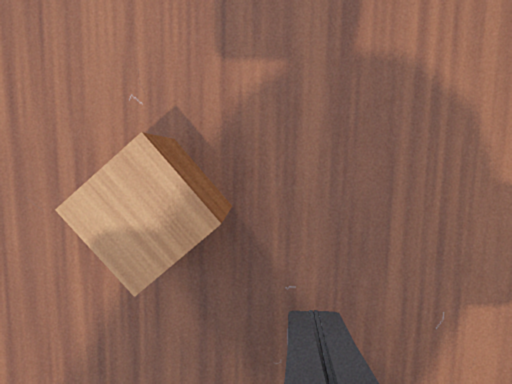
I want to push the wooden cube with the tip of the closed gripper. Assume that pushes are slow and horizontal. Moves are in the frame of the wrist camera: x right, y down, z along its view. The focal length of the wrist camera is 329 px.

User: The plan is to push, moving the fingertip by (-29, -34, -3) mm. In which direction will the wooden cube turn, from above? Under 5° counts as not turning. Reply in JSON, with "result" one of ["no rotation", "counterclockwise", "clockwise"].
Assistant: {"result": "counterclockwise"}

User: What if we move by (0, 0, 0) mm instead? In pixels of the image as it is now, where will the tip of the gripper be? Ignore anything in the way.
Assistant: (312, 318)

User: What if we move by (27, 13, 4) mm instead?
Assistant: (402, 355)
